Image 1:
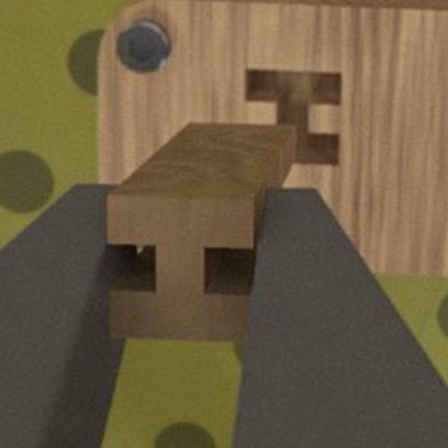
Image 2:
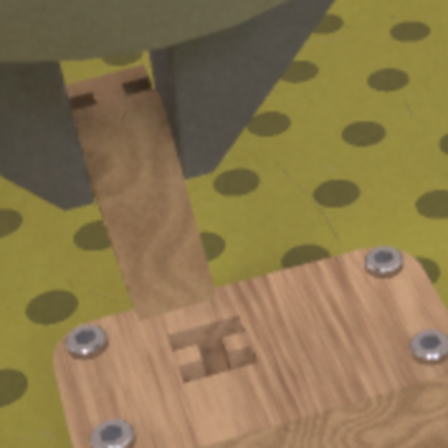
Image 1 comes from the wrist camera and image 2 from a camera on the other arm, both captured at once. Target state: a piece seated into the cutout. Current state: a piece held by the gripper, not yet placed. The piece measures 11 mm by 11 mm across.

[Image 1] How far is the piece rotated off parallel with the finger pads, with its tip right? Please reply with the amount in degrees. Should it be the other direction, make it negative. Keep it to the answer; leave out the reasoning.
+2.0
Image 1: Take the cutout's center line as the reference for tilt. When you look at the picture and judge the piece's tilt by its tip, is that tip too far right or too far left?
The tip is too far right.
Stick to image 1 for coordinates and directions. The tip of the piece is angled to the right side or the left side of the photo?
It is angled to the right side.
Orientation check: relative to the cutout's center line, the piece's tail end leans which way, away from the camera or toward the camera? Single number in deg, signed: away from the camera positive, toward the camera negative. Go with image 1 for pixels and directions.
-4.5
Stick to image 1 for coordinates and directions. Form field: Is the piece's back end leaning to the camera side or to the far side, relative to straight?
The back end leans 4.5° to the camera side.
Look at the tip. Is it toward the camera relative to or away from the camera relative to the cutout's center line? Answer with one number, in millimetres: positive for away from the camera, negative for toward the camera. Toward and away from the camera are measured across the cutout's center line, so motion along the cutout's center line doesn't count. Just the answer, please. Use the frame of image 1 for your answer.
+3
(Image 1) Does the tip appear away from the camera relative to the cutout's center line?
yes
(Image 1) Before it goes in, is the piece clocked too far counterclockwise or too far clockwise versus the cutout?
counterclockwise
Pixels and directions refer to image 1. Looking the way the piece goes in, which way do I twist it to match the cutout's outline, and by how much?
Clockwise, 1.6°
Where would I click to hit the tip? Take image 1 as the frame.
(242, 176)
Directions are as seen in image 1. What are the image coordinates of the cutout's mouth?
(292, 117)
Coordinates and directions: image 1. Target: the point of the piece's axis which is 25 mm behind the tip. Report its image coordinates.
(193, 249)
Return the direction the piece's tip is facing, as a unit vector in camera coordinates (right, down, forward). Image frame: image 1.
[0.06, -0.10, 0.99]
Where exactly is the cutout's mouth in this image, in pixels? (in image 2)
(212, 348)
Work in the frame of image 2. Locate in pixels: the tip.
(169, 288)
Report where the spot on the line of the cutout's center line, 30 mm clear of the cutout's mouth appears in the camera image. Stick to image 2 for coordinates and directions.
(174, 185)
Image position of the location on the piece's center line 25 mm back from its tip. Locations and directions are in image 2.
(120, 129)
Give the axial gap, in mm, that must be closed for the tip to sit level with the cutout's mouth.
15 mm
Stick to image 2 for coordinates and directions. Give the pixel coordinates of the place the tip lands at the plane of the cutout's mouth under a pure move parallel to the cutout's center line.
(189, 365)
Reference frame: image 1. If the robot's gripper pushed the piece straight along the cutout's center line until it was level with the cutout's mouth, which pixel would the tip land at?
(257, 134)
